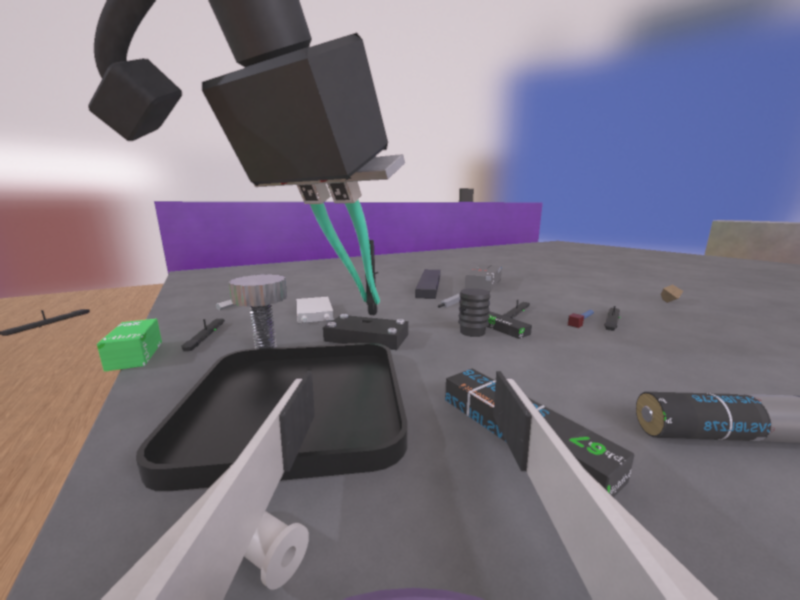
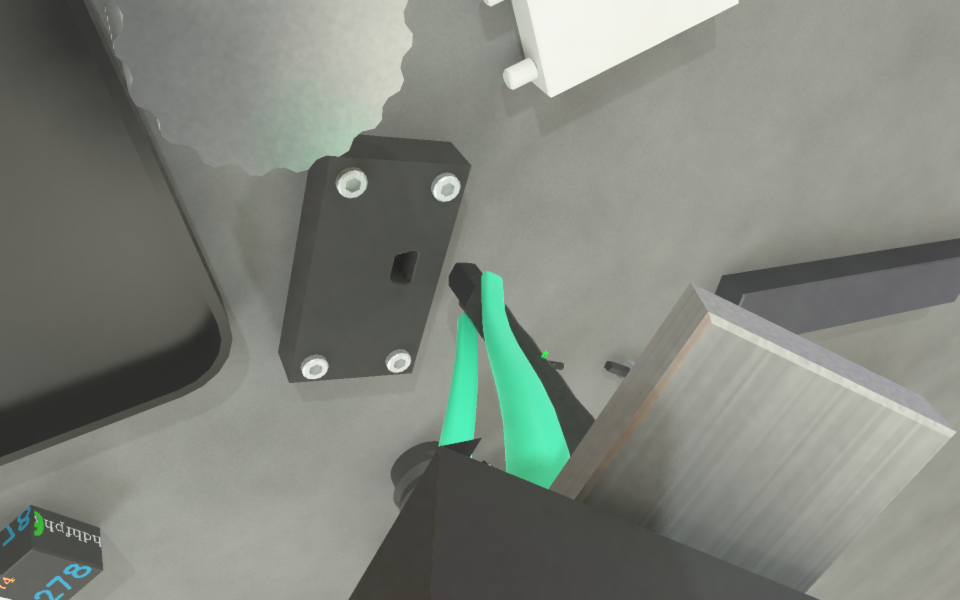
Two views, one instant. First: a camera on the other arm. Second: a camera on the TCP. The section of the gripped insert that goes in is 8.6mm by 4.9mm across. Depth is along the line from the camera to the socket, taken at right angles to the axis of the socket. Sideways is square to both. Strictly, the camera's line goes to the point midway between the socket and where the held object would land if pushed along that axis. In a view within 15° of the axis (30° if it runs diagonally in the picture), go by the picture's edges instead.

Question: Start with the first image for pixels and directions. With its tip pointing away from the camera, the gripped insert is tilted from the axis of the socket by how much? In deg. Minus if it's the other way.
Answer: 0

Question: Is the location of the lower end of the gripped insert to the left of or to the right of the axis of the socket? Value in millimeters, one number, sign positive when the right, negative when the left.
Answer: 5.5

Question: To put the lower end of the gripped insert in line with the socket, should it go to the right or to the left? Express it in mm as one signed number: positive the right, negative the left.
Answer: -5.5

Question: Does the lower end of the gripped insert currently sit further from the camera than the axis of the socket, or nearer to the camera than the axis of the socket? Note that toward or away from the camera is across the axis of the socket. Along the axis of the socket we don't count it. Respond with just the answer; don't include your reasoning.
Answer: Further

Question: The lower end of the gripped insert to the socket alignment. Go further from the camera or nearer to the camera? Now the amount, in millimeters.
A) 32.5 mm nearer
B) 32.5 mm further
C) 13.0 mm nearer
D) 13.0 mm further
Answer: C

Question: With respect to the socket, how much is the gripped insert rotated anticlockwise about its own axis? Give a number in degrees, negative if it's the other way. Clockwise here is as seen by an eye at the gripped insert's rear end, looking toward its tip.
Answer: -13
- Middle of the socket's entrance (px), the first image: (366, 321)
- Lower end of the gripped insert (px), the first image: (372, 314)
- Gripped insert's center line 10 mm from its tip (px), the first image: (371, 304)
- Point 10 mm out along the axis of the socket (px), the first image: (365, 310)
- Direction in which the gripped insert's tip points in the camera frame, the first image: [0.02, 0.96, 0.27]
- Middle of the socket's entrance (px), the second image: (403, 268)
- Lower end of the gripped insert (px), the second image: (457, 271)
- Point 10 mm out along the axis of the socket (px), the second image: (418, 291)
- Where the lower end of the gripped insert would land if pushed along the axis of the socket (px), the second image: (455, 268)
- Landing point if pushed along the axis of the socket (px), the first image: (372, 316)
